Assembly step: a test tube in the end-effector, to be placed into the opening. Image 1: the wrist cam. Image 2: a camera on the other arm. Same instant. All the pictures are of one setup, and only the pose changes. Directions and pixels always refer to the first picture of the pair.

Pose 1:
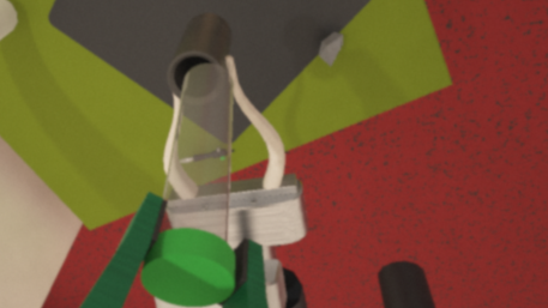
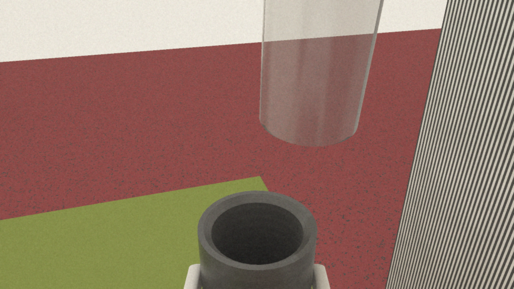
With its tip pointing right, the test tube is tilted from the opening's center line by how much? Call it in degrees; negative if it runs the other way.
-4.3
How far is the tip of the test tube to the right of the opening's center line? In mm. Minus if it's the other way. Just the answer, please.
8
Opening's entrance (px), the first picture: (195, 78)
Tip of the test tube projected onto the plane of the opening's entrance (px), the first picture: (214, 62)

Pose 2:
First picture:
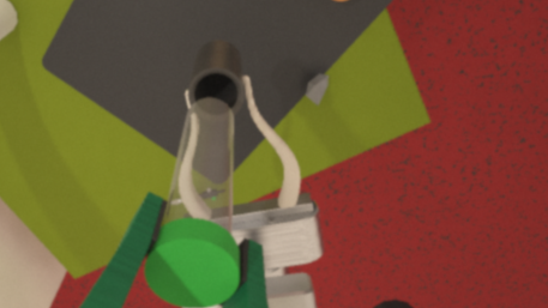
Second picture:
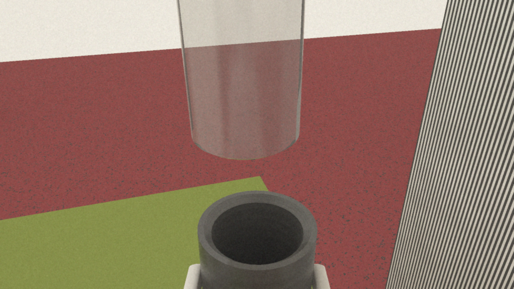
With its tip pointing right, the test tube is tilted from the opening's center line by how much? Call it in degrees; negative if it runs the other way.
0.7
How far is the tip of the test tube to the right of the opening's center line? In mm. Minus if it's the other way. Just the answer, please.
-2
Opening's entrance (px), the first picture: (215, 95)
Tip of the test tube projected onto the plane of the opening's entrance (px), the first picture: (211, 100)

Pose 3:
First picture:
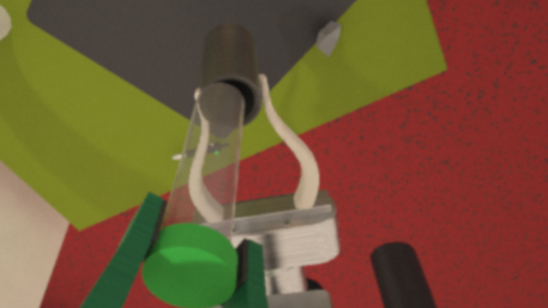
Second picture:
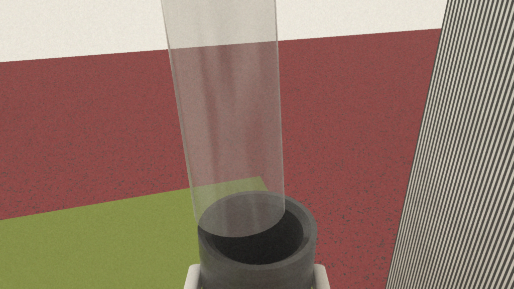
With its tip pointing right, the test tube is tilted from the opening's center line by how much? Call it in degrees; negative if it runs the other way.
5.0
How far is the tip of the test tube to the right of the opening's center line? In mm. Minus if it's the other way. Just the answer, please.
-5
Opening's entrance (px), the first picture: (230, 103)
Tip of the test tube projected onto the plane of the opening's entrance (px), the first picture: (220, 101)

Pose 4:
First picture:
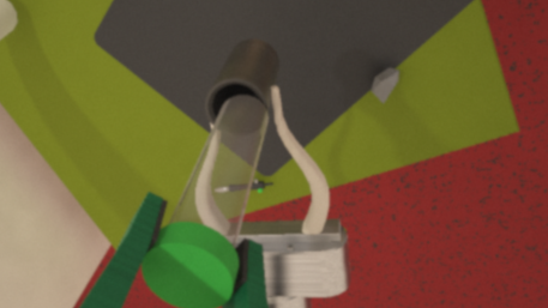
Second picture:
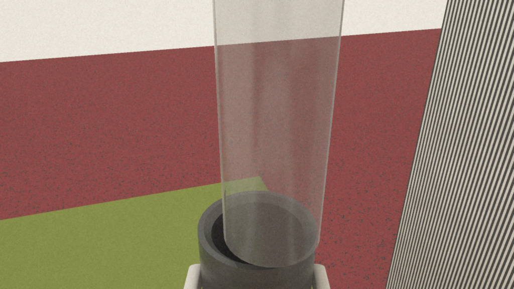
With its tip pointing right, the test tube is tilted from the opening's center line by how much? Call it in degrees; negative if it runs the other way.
0.1
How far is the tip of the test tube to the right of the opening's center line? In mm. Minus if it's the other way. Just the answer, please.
6
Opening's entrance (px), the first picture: (235, 108)
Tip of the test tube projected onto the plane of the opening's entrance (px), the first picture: (244, 116)

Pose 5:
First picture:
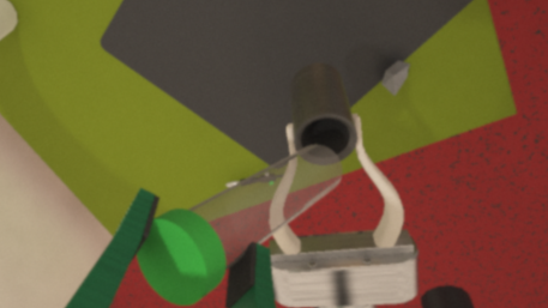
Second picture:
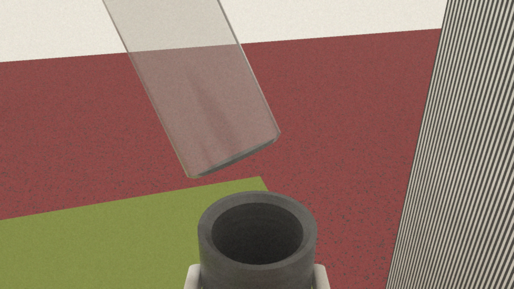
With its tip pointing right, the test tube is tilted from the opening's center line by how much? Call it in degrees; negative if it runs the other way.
24.6
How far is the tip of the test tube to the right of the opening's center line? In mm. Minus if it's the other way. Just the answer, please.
-6
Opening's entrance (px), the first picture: (325, 140)
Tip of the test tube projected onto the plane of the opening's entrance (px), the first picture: (315, 144)

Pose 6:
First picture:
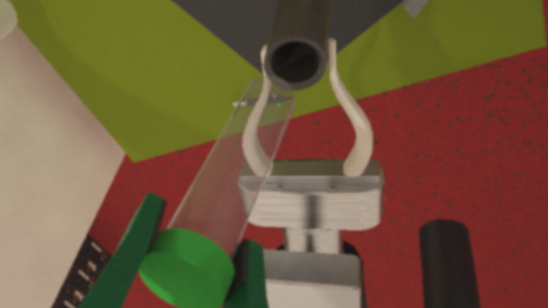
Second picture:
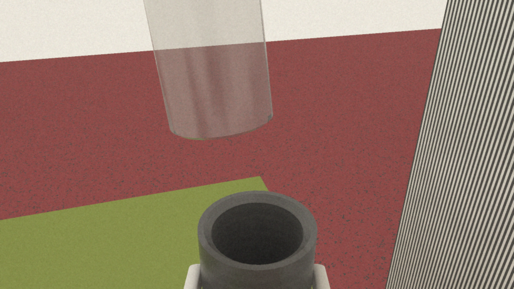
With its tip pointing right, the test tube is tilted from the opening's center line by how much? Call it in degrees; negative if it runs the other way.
8.3
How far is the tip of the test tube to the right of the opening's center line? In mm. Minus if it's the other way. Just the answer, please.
-9
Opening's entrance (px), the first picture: (294, 65)
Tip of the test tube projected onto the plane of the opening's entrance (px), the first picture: (277, 63)
